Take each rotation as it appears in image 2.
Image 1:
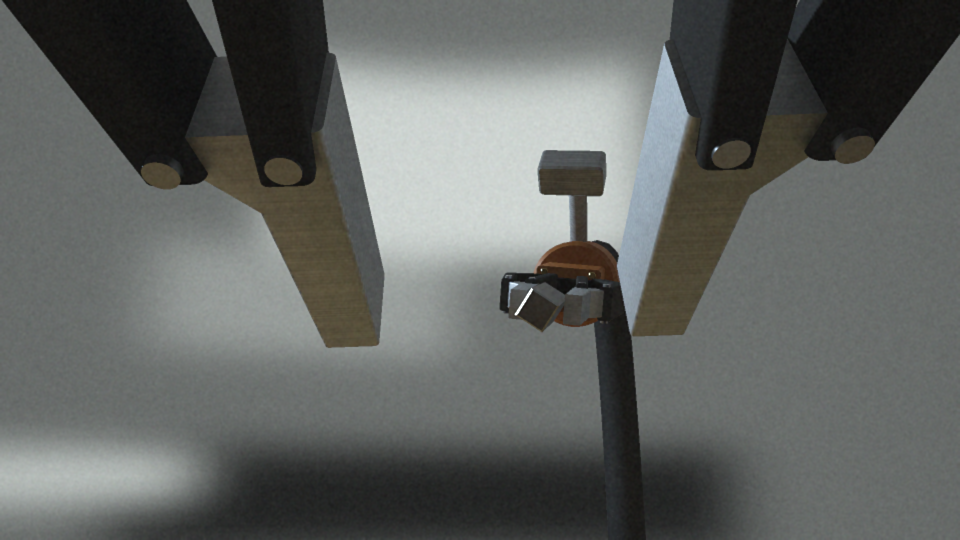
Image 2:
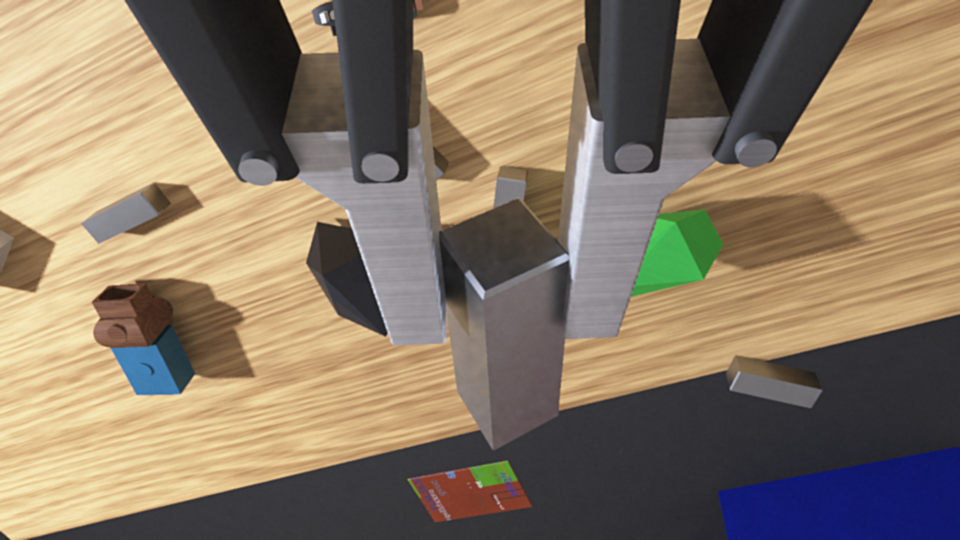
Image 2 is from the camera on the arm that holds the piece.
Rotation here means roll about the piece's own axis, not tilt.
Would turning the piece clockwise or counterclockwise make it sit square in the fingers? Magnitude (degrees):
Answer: Clockwise, 28 degrees

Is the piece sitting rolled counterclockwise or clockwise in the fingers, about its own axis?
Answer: Counterclockwise
